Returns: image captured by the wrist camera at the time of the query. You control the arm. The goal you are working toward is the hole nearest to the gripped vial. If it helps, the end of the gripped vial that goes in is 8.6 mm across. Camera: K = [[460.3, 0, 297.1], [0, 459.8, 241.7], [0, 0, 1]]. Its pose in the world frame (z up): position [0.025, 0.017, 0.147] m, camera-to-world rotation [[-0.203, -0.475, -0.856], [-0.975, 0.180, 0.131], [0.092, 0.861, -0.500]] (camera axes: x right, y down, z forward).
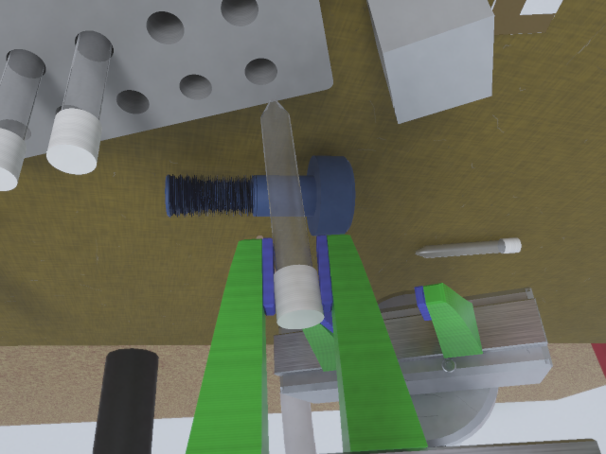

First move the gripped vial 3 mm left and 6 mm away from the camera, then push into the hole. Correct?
No. That move goes the wrong way. Swing the gripped vial's rear end 3° away from the camera, pivoting on its tip. Shift the gripped vial 3 mm left and 6 mm towards the camera. Then slide it straight in.

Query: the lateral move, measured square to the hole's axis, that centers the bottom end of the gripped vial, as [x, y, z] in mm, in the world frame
[6.4, 1.6, 0.0]

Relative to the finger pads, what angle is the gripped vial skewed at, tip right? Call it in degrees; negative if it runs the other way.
-4

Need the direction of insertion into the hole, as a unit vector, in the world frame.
[0.00, 0.00, -1.00]

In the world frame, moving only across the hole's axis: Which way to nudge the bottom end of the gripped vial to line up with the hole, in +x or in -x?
+x

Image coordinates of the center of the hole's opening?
[261, 72]

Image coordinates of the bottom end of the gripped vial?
[273, 101]

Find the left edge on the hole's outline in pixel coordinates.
[244, 73]

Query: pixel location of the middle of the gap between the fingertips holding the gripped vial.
[294, 241]

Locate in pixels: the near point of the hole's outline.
[259, 58]

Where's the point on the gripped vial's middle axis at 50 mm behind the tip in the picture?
[290, 239]

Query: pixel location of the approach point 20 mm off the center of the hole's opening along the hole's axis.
[264, 121]

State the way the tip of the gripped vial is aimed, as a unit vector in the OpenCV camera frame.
[-0.11, -0.83, 0.54]

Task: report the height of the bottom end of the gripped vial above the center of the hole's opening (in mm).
6 mm

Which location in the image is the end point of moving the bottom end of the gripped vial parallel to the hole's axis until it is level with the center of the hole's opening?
[271, 87]

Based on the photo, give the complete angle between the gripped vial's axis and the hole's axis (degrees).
3°
